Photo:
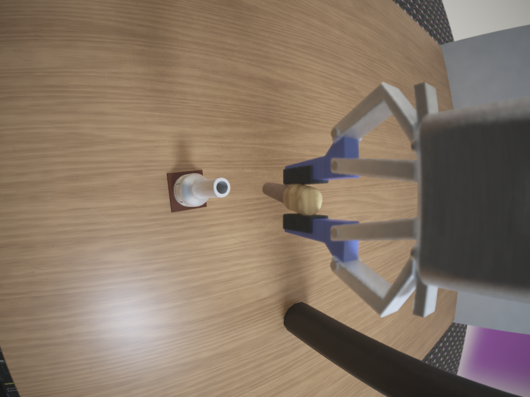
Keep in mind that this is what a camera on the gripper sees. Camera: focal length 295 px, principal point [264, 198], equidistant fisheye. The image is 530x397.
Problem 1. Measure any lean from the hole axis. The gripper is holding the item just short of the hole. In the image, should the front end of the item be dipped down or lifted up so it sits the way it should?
down
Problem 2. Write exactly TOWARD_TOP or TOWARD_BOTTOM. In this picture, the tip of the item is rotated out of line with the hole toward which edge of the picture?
TOWARD_TOP
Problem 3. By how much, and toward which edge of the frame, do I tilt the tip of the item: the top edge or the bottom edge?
10° toward the bottom edge
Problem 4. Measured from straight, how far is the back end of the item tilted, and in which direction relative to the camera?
9°, toward the camera
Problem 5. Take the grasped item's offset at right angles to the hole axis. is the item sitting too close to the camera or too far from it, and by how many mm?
too close to the camera, 10.2 mm
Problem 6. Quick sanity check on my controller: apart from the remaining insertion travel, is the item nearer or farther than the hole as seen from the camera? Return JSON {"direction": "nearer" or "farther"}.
{"direction": "nearer"}
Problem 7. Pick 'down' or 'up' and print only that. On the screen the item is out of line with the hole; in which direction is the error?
down
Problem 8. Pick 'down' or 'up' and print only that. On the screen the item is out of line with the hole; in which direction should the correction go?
up
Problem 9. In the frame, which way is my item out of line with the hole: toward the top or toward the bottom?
bottom
